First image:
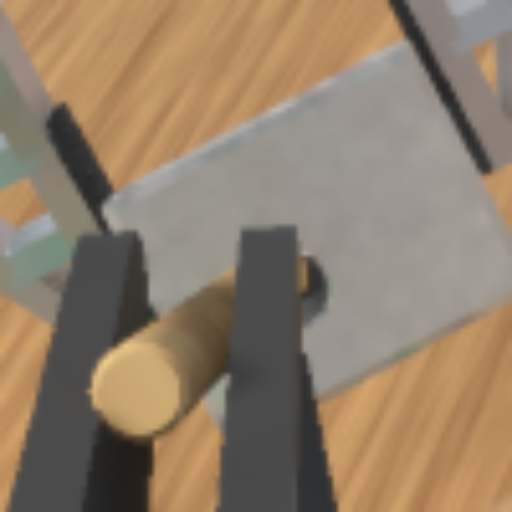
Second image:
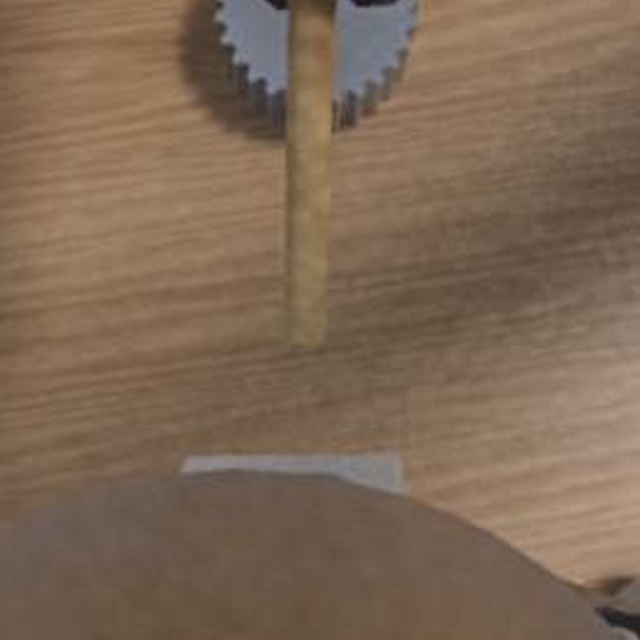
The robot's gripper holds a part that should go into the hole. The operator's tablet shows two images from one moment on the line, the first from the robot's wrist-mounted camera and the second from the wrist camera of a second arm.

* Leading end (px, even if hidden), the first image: (276,275)
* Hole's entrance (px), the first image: (289,291)
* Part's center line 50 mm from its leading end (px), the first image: (194,345)
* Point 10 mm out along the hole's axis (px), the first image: (286,306)
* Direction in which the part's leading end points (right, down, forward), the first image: [0.00, 0.05, 1.00]
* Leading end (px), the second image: (304,342)
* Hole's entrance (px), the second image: (319,481)
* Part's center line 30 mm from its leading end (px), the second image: (309,90)
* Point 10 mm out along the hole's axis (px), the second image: (318,413)
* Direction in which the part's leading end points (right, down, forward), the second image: [-0.03, 0.89, 0.46]
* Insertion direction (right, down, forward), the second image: [0.02, 0.92, 0.40]
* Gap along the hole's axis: 21.1 mm
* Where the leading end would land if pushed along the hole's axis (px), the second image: (308,492)
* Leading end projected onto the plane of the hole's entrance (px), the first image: (283,247)

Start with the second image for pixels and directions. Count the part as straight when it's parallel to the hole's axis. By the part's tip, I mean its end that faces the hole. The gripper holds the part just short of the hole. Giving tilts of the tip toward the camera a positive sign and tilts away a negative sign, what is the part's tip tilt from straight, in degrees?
-3.7°

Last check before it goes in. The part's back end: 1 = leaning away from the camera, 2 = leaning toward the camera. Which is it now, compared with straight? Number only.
2

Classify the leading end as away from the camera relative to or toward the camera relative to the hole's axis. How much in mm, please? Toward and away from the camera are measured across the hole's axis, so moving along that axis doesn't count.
Toward, 3.8 mm

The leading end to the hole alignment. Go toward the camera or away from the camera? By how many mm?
Away, 3.8 mm

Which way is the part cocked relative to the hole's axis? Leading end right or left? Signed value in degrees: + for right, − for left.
-2.6

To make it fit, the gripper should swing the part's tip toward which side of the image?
Right
